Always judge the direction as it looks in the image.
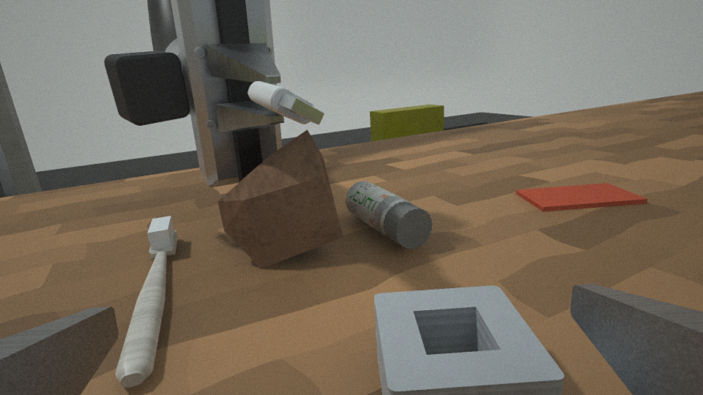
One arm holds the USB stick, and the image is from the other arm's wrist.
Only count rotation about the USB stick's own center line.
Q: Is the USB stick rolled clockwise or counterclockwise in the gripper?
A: Clockwise
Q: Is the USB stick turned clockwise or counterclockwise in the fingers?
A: Clockwise
